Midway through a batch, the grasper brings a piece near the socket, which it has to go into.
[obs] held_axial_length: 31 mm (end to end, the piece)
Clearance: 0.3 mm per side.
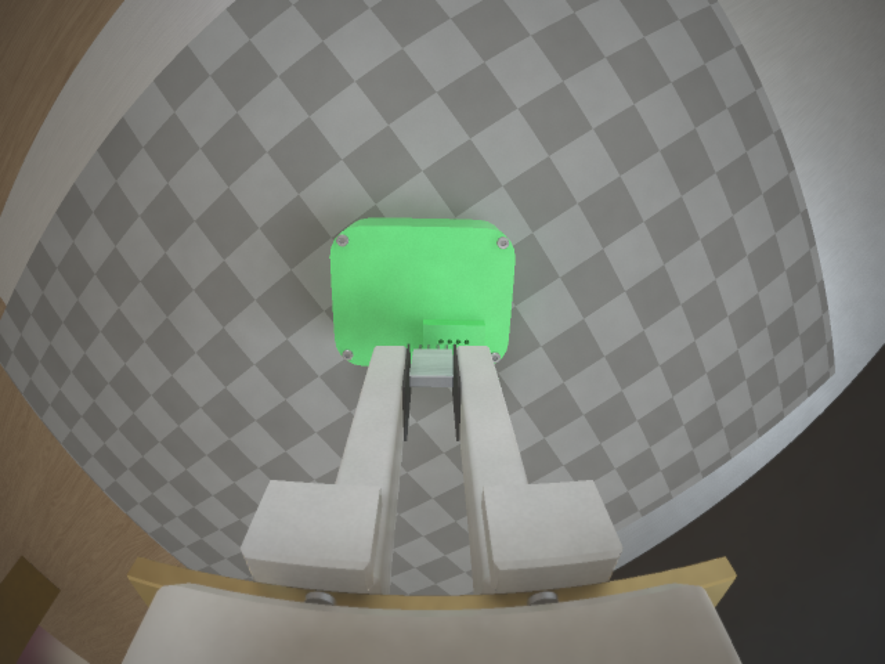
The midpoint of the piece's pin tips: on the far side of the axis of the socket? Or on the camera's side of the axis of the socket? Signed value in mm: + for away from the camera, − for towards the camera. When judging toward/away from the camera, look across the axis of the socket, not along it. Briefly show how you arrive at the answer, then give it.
Leading end at [433, 346], socket at [453, 342]
Gap along the axis ≈ 1.3 mm
Pushed straight in, it lands at [433, 344]
Its miss has a component of 1.2 px away from the camera
Scale that way ≈ 2.25 px/mm
Offset = 1.2 / 2.25 = 0.5 mm
=> 0.5
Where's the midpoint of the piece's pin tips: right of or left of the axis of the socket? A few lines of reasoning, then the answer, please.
Leading end at [433, 346], socket at [453, 342]
Gap along the axis ≈ 1.3 mm
Pushed straight in, it lands at [433, 344]
Its miss has a component of 20.5 px left
Scale that way ≈ 2.45 px/mm
Offset = 20.5 / 2.45 = 8.4 mm
=> left
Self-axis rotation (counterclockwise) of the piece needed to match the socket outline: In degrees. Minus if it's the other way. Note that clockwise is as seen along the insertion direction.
-1
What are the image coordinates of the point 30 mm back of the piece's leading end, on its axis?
[431, 380]
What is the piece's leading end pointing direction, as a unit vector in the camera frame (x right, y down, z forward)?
[0.03, -0.36, 0.93]
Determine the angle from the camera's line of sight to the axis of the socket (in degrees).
23°
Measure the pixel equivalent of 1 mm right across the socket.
2.4
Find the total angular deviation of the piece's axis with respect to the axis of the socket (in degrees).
2°
